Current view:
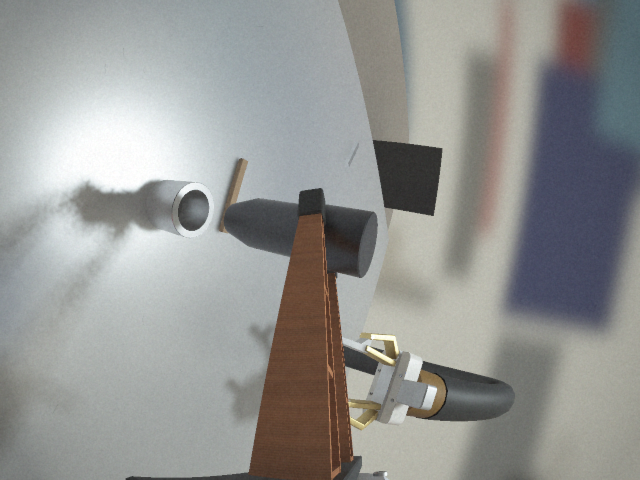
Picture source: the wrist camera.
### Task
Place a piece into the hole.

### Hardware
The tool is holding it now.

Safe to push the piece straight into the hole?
Yes. It's lined up and straight, so push it straight in.
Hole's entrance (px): (194, 210)
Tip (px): (234, 218)
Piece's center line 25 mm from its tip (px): (270, 225)
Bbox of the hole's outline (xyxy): [177, 189, 209, 231]
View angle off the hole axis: 40°
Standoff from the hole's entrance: 36 mm
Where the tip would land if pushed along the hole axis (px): (194, 210)
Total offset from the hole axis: 0 mm
